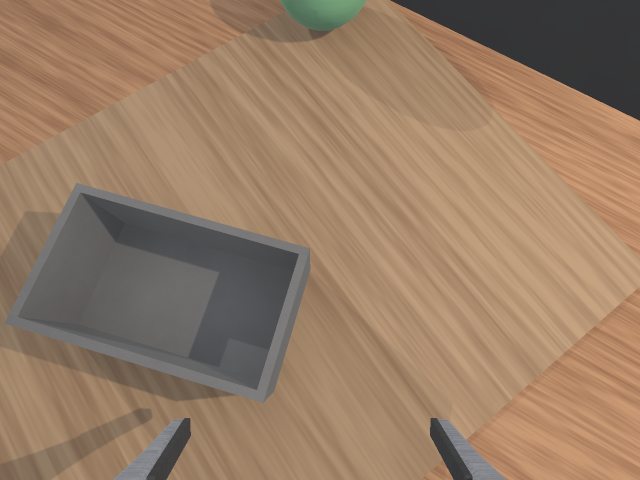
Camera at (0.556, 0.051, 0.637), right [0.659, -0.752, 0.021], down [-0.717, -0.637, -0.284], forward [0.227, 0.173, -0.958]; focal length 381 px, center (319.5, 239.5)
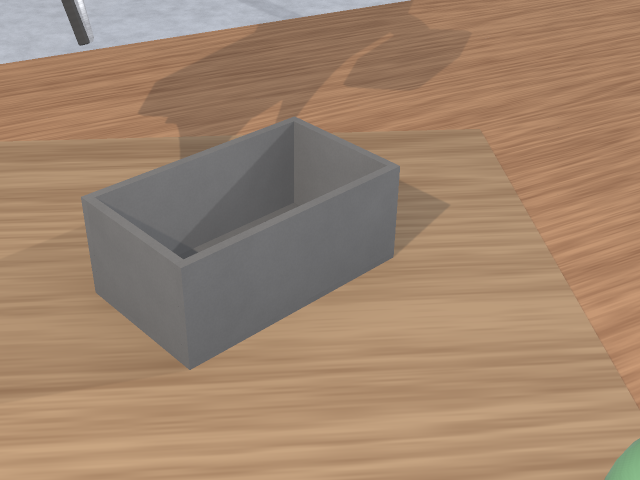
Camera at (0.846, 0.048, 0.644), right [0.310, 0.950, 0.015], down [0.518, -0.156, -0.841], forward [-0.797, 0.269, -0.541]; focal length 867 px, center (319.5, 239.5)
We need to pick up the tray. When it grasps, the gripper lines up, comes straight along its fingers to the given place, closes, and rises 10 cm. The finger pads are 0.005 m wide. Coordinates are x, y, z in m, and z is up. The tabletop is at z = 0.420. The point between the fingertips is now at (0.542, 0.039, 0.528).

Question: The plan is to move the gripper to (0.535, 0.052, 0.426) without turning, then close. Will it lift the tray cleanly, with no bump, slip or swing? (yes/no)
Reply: no

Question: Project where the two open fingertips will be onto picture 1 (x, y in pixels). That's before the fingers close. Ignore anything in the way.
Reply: (225, 383) and (344, 383)

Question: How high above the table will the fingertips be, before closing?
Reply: 0.006 m

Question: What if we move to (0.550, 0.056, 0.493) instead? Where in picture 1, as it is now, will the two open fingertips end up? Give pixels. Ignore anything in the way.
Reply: (205, 357) and (377, 357)

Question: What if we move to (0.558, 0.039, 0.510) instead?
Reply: (245, 374) and (441, 375)

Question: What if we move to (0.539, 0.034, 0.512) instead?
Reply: (212, 437) and (421, 437)

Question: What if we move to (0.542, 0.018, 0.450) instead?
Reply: (278, 429) and (416, 429)
